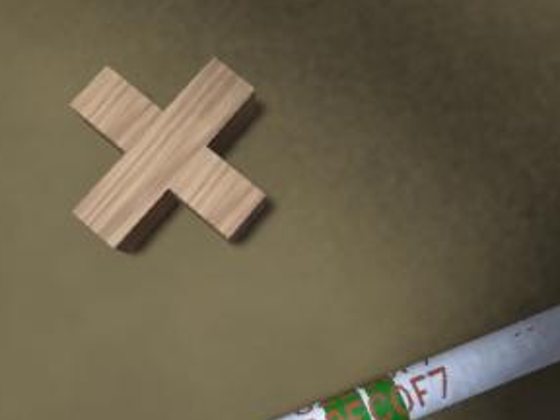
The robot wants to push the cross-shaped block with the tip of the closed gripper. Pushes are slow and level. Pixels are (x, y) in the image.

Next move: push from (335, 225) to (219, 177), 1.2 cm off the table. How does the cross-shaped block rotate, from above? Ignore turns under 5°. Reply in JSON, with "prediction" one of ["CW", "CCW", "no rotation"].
{"prediction": "no rotation"}
